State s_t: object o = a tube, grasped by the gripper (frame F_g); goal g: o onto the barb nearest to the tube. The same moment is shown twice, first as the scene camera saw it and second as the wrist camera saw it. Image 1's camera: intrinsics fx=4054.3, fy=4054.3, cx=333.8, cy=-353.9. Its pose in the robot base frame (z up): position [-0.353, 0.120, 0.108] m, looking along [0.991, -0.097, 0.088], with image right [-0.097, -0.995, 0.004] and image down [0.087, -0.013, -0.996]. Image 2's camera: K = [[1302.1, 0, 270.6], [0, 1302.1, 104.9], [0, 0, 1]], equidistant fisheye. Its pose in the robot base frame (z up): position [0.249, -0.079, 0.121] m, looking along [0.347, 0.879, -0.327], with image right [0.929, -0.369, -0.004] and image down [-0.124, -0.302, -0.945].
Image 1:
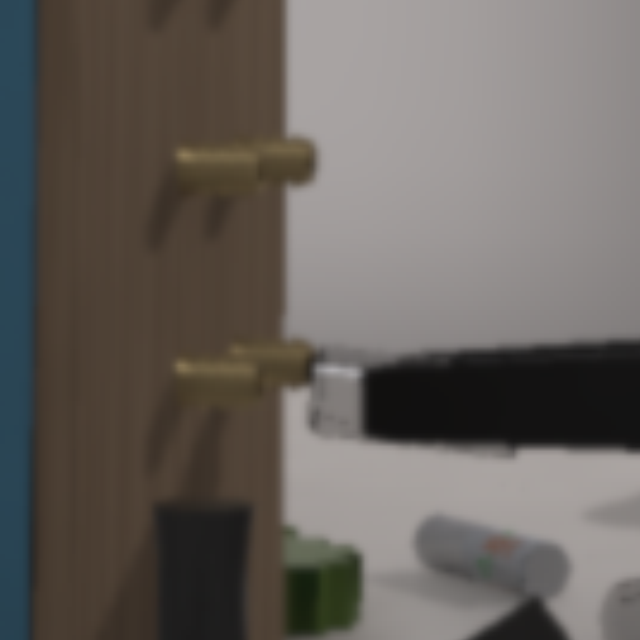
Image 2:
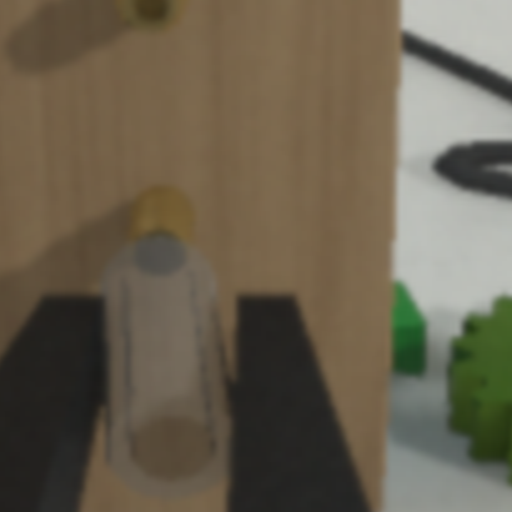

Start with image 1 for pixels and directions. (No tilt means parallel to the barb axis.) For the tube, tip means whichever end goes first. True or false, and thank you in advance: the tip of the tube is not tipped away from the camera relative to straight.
True
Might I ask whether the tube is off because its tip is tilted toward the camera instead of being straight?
Yes
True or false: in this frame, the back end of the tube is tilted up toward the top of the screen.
False
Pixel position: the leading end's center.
(316, 389)
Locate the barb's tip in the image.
(311, 364)
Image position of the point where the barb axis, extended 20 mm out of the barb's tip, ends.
(435, 367)
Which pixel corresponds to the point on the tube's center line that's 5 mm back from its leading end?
(348, 393)
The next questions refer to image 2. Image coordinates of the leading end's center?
(157, 284)
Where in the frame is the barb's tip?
(159, 253)
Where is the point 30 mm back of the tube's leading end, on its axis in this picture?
(171, 436)
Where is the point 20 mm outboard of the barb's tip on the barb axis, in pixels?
(152, 331)
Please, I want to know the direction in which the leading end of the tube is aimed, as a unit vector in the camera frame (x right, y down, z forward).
[-0.12, -0.42, 0.90]
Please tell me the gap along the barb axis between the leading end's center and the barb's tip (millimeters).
1.0 mm
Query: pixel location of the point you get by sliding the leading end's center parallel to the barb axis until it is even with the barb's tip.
(158, 280)
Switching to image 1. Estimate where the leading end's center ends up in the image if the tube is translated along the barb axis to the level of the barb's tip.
(310, 389)
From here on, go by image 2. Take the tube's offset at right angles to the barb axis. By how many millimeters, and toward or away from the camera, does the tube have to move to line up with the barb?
3.8 mm toward the camera.
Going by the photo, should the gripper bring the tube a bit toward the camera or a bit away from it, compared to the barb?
A bit toward the camera, 3.8 mm.
